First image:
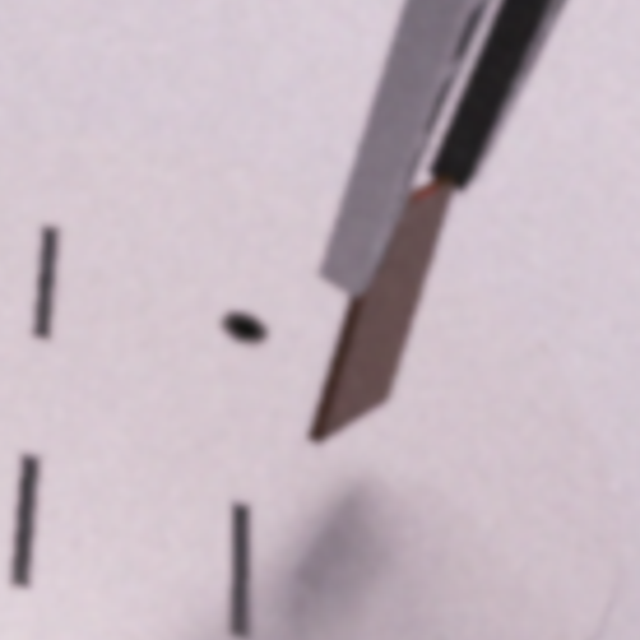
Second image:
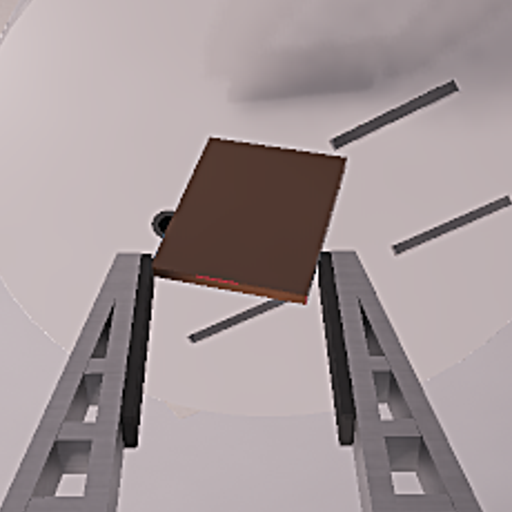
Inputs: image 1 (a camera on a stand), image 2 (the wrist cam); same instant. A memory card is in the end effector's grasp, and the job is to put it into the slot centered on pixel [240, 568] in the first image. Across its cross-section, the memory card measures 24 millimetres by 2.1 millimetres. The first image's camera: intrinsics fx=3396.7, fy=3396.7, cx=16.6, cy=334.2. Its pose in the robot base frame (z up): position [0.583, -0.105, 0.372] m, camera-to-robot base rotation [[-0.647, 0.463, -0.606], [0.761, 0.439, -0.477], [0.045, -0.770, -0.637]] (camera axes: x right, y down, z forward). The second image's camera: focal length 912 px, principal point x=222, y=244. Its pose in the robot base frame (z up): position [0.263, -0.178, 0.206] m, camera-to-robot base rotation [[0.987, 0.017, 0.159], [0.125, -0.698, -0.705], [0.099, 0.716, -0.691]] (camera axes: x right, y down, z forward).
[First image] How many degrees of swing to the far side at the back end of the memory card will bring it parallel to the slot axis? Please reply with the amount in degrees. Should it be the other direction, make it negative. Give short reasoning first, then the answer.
If it were straight, the memory card would be seen about 52° from end-on
It's seen about 70° from end-on
Its back end leans 70 - 52 = 18° to the far side, so its leading end points to the near side
So: -18
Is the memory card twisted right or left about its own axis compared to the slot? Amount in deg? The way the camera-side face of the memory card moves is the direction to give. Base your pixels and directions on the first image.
Left, 29 degrees
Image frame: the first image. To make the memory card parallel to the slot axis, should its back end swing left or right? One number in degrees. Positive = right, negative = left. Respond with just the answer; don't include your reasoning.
+5
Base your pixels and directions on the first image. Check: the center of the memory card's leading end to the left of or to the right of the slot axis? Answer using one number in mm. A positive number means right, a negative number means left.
+5.3
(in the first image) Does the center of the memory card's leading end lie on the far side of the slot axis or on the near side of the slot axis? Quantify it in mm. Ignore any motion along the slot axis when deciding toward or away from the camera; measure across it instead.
Far side, 21.0 mm
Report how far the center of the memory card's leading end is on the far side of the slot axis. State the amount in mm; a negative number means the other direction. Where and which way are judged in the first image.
+21.0
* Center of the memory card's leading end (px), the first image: x=348, y=420
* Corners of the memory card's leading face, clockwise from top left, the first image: x=305, y=439, x=375, y=396, x=389, y=402, x=320, y=446
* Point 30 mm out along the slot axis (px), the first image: x=312, y=395
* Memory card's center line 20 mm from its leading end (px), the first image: x=392, y=278
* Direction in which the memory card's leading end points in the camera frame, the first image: [-0.24, 0.91, 0.35]
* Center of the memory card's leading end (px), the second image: x=277, y=151
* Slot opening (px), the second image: x=393, y=116
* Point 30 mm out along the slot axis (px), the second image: x=422, y=207
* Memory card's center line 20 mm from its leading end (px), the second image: x=247, y=230
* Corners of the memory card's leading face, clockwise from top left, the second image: x=209, y=136, x=347, y=156, x=346, y=166, x=210, y=145
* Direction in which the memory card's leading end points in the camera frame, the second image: [0.27, -0.69, 0.67]
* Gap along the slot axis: 12.0 mm
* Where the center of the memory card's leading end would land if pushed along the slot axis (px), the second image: x=274, y=117
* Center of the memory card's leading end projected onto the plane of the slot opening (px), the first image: x=320, y=486
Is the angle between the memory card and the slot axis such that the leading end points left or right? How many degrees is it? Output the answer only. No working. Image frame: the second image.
Right, 18 degrees
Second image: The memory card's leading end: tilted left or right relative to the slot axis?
Right
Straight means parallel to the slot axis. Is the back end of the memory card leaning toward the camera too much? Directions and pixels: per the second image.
No
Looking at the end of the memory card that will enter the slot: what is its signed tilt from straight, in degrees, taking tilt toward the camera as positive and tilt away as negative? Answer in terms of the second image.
6°
